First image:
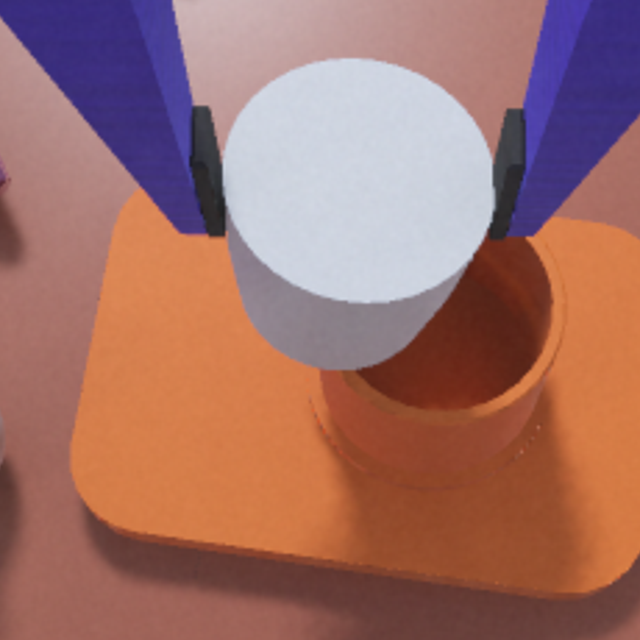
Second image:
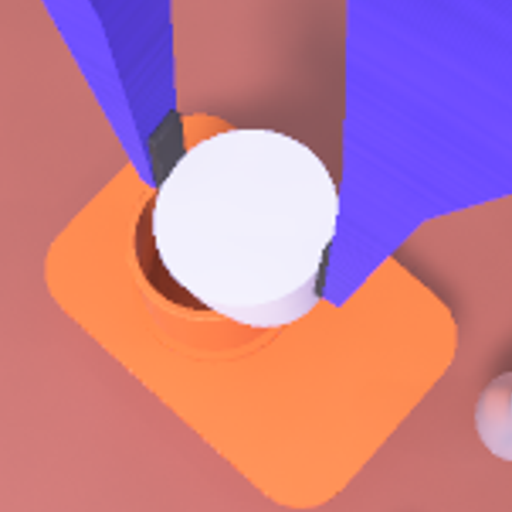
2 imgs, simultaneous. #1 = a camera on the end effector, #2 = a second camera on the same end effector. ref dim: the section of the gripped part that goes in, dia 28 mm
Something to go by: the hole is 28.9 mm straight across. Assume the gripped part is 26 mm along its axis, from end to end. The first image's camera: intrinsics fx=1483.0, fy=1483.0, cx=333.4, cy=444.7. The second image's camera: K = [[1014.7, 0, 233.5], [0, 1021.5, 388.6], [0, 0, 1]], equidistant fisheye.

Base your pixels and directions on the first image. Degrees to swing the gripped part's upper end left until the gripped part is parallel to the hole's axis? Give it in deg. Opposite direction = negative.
6
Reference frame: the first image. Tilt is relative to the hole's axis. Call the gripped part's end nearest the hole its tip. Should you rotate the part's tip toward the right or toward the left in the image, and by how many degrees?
Toward the right, 6°
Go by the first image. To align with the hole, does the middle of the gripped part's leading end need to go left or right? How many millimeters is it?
13.5 mm right
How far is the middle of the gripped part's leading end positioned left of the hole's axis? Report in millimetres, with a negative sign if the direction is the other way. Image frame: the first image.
13.5
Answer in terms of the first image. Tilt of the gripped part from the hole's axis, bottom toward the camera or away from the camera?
Toward
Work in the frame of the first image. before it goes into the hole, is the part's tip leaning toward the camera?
yes
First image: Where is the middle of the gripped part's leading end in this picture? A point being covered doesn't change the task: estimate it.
(335, 279)
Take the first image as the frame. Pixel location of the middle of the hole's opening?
(441, 303)
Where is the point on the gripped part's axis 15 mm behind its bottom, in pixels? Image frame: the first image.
(349, 223)
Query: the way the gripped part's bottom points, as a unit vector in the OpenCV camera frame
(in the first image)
[-0.10, 0.33, 0.94]
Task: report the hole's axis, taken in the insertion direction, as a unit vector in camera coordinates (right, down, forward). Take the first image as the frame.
[0.01, 0.25, 0.97]
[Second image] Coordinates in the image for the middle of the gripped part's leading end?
(267, 262)
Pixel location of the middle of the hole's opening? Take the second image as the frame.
(208, 238)
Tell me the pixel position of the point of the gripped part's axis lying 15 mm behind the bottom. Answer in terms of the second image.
(254, 236)
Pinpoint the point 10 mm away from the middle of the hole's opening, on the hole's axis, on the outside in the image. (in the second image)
(205, 220)
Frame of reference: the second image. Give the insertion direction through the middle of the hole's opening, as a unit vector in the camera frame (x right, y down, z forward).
[0.03, 0.18, 0.98]
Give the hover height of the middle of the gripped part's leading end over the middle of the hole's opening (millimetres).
8.6
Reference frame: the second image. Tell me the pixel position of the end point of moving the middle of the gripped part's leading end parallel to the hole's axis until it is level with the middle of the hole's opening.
(267, 275)
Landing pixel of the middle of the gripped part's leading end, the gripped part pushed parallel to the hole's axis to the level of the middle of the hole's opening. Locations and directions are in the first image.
(336, 303)
